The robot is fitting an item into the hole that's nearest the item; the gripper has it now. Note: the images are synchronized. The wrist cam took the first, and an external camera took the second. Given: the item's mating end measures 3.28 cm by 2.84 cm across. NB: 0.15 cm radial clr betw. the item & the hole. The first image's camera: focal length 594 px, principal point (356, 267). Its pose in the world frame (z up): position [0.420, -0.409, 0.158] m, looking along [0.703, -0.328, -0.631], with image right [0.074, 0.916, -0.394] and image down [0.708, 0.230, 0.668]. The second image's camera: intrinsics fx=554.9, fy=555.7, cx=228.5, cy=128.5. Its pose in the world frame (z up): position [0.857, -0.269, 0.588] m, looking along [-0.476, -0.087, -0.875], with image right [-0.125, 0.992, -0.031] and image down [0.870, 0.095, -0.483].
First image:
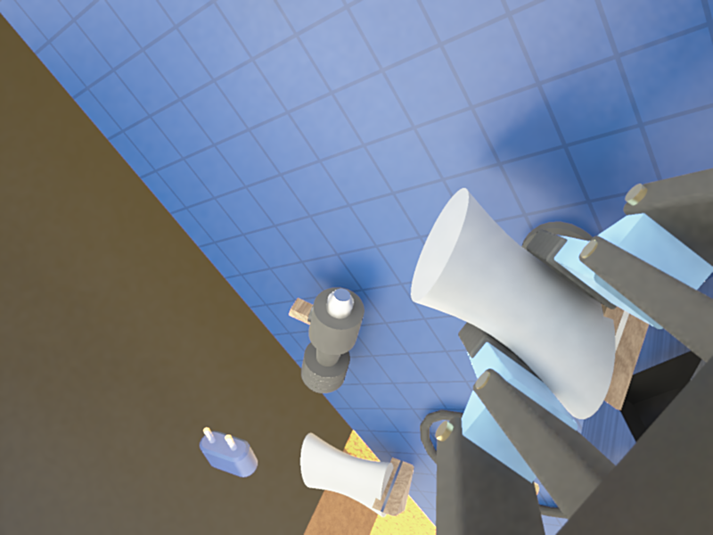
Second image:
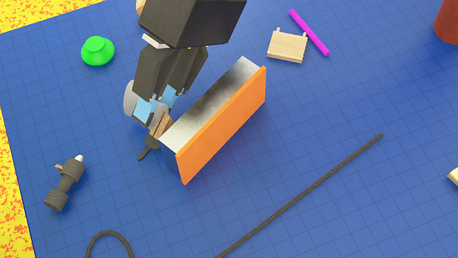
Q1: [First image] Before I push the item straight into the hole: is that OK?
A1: No. Turn the item 17° clockwise, as seen from its rear end. Then slide it straight in.
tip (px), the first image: (613, 365)
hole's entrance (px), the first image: (651, 394)
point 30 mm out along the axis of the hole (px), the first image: (572, 335)
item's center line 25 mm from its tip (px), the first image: (545, 315)
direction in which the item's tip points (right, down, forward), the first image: [0.81, 0.58, 0.11]
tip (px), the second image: (168, 127)
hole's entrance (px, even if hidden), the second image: (178, 135)
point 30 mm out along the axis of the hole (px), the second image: (159, 120)
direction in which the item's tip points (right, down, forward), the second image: [0.76, 0.56, -0.33]
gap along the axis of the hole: 14.9 mm
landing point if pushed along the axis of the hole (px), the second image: (178, 135)
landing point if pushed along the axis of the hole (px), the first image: (652, 394)
